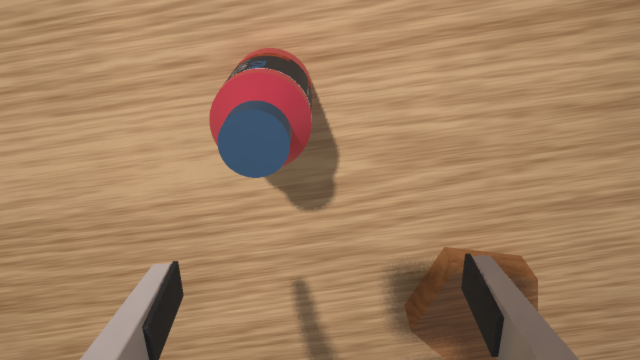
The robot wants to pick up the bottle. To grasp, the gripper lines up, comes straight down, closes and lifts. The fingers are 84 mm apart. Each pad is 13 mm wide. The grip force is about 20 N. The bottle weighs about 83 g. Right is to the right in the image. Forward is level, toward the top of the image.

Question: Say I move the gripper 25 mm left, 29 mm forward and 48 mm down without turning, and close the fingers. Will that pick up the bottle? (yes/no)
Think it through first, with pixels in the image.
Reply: Open fingertips: (135, 134) and (367, 128)
Their height above the table: 99 mm
Way in: clear.
Between the pads: nothing. They close 9 mm short of it.
Answer: no

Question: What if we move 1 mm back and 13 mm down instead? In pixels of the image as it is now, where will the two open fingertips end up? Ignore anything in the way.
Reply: (191, 257) and (450, 250)

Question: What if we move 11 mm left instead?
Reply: (143, 278) and (424, 271)

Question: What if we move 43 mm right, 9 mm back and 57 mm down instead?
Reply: (323, 213) and (527, 208)

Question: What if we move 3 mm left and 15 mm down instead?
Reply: (183, 251) and (441, 245)
